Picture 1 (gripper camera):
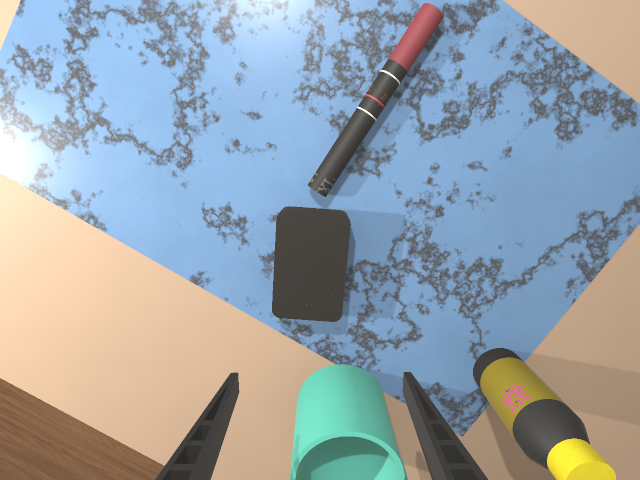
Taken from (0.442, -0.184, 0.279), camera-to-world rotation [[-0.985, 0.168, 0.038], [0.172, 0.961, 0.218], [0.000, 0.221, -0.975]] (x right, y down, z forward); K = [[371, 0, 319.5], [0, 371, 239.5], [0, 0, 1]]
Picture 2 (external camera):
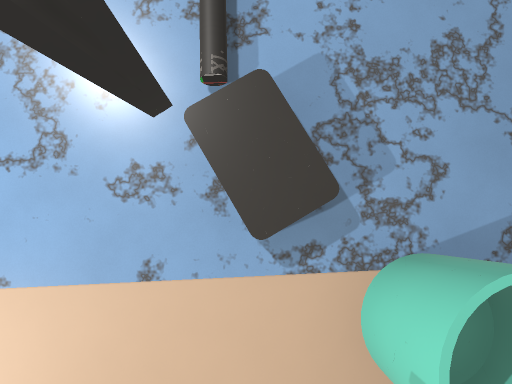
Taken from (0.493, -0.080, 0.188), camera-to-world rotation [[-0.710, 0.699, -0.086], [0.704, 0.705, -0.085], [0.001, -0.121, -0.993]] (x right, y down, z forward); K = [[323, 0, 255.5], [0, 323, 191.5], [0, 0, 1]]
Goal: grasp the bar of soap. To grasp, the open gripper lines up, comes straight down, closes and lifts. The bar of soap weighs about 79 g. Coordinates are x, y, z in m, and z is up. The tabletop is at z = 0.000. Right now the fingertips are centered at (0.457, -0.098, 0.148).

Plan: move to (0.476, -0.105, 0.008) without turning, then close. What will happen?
A finger hits the bar of soap on the way in.

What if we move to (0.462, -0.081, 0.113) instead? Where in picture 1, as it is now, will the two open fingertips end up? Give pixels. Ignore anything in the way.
(252, 370) and (382, 370)

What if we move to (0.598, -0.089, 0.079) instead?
(36, 363) and (144, 362)

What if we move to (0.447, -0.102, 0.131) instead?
(267, 348) and (416, 347)

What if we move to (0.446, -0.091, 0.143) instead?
(270, 386) and (427, 385)
